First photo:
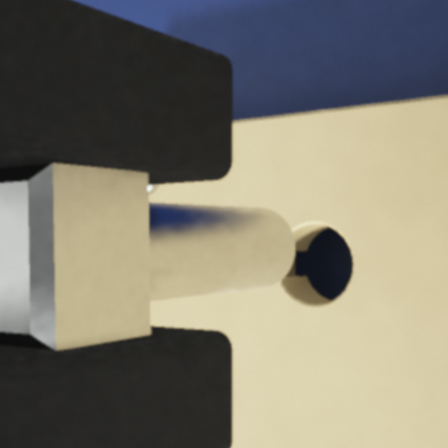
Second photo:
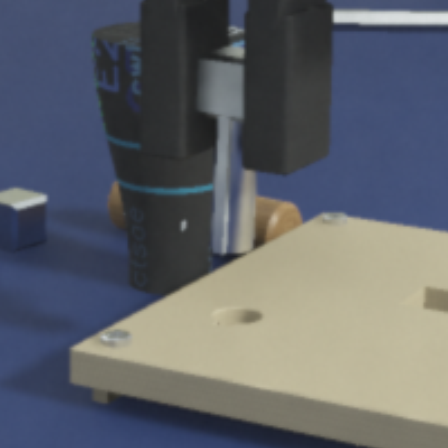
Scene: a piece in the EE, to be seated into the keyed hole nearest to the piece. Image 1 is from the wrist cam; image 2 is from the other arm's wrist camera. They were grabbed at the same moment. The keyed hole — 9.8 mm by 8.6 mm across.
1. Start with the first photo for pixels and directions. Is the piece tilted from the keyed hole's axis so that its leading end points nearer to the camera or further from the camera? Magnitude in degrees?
1° further
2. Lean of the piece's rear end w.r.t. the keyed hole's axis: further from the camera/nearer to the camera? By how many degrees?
1° nearer
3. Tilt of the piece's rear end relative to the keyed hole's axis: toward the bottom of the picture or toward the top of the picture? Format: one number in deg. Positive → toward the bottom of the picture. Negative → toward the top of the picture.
1
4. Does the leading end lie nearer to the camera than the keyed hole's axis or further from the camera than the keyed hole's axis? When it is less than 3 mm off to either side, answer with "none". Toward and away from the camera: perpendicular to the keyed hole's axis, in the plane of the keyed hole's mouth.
none
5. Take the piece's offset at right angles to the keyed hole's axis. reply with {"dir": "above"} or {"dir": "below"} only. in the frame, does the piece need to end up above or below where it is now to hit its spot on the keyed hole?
{"dir": "below"}
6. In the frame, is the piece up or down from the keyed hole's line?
It's up from the line in the frame.
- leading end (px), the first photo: (258, 247)
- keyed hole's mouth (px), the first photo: (313, 264)
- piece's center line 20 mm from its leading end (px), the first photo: (125, 252)
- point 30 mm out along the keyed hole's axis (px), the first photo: (134, 267)
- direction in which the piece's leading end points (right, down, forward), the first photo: [0.60, -0.02, 0.80]
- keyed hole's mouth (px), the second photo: (237, 315)
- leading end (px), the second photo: (231, 246)
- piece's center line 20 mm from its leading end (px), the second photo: (237, 134)
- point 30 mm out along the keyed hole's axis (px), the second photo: (240, 148)
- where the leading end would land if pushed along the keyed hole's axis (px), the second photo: (230, 313)
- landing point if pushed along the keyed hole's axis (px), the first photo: (317, 248)
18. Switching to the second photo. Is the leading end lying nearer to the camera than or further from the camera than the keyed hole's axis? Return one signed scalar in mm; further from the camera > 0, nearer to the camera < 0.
1
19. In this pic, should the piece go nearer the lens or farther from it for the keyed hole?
Nearer
